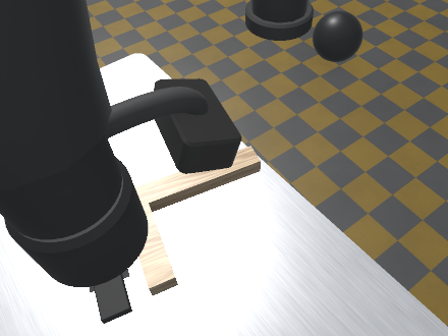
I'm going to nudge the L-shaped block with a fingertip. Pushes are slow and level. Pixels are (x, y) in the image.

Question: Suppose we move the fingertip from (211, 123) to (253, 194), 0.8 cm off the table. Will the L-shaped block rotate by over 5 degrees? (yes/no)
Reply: yes
